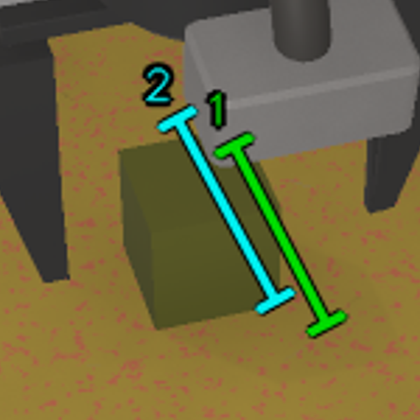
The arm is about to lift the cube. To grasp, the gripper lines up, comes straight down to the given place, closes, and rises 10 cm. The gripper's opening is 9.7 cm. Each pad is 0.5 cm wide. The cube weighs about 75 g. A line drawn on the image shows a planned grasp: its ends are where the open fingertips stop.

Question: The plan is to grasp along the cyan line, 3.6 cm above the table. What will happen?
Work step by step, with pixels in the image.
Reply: Open fingertips: (177, 119) and (275, 300)
Way in: clear.
The fingers overlap it by 0.8 cm from their tips.
Width at the pads: 4.3 cm
Once gripped, the pads press on it about 5° from head-on.
Weight: about 75 g
Center of mass: (199, 228), 0.7 cm horizontally from the middle of where it's gripped
The pads can hold that.
Answer: It's held firmly, and lifts cleanly.
